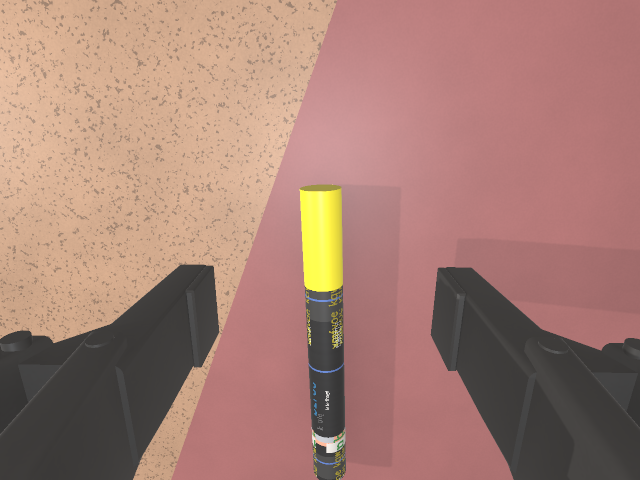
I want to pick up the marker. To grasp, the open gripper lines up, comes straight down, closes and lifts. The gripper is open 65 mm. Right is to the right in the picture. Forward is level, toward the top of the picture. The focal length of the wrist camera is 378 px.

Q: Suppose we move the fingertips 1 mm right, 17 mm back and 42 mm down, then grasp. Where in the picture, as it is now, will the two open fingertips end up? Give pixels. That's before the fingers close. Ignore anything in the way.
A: (251, 292) and (405, 293)

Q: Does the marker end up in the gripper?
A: Yes
